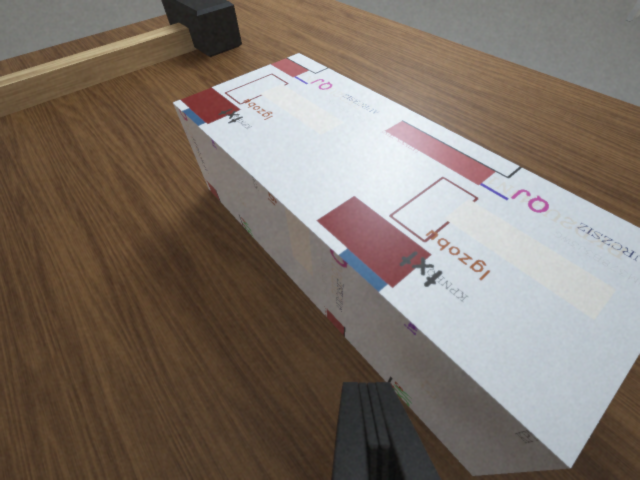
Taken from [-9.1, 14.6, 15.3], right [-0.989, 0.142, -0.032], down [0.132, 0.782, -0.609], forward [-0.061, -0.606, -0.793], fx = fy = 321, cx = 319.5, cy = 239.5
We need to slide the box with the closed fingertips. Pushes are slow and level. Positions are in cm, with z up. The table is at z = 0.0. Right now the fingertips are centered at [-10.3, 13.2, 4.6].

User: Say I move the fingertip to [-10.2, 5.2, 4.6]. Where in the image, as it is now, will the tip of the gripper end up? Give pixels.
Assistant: [323, 217]

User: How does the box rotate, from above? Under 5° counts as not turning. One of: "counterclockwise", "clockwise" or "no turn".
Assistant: no turn

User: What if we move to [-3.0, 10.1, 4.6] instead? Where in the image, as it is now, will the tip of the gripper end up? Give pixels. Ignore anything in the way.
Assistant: [131, 353]

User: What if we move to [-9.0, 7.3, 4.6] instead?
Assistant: [302, 259]

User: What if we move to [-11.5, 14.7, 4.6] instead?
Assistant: [424, 474]

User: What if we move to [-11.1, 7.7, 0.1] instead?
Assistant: [350, 309]
